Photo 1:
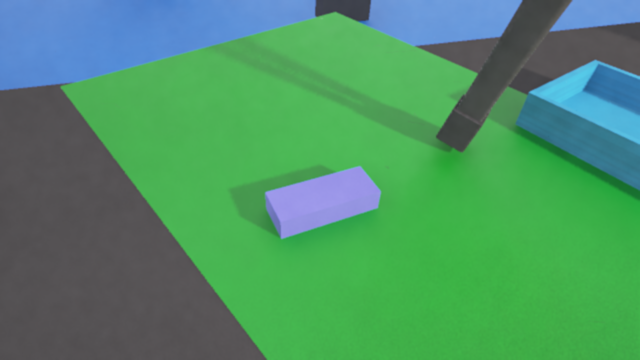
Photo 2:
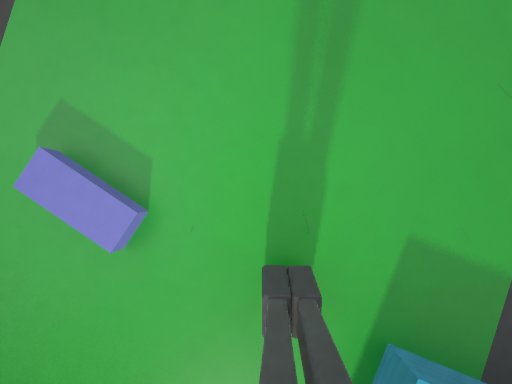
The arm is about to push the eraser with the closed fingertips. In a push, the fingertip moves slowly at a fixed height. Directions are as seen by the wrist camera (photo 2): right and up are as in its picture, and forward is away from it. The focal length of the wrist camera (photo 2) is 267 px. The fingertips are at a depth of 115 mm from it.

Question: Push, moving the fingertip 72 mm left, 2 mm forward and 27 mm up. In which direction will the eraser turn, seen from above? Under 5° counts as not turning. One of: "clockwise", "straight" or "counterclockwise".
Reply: straight

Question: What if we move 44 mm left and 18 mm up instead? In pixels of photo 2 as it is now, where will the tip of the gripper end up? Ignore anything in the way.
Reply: [183, 242]

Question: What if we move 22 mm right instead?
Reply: [338, 284]
